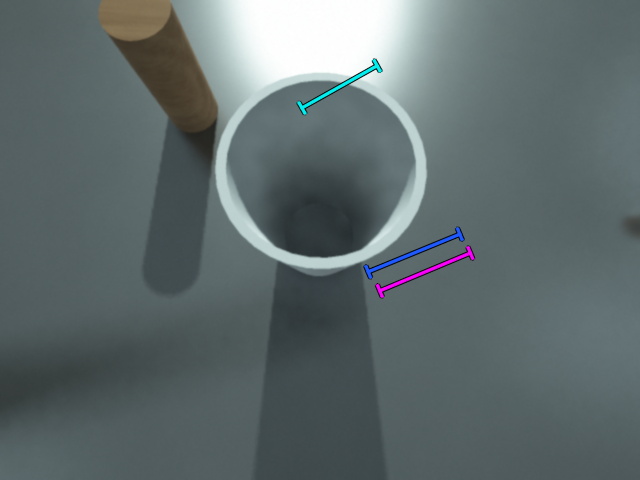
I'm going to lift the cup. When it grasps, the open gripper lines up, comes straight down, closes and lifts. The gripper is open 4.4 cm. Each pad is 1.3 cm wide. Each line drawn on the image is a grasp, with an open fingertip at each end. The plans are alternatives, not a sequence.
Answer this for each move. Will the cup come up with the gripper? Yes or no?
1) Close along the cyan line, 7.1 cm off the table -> No
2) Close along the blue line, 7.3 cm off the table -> No
